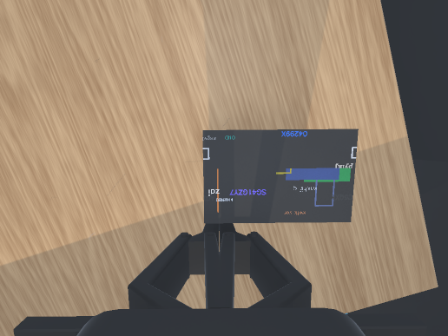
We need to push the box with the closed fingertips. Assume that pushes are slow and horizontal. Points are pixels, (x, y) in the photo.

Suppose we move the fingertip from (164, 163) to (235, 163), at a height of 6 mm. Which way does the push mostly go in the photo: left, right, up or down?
right

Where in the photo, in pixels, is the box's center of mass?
(262, 167)

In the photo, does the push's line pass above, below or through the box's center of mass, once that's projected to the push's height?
Through it

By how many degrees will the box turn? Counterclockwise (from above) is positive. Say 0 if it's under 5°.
0
